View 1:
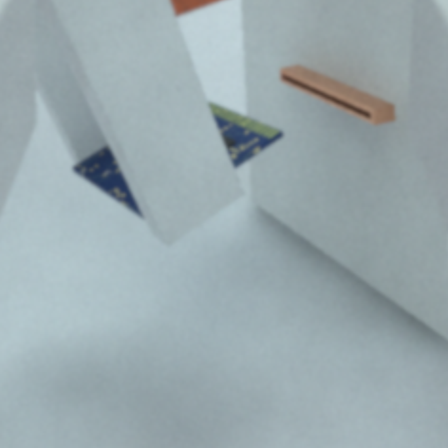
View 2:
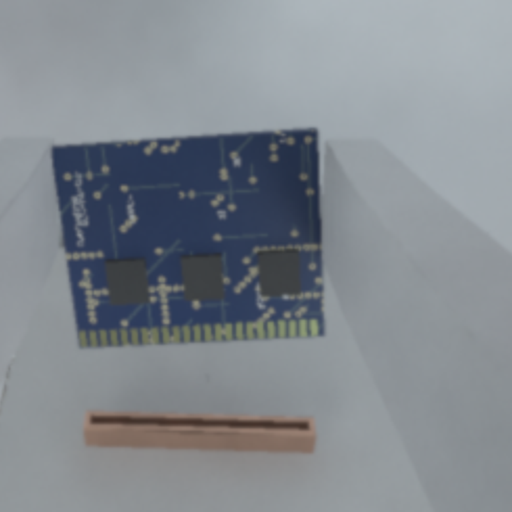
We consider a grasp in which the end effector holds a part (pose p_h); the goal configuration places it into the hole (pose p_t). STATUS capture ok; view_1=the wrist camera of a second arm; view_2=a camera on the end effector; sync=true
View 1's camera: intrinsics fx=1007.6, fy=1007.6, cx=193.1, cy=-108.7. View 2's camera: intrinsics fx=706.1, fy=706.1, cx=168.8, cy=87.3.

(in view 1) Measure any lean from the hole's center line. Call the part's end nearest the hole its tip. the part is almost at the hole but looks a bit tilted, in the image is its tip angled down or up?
its tip is angled up.
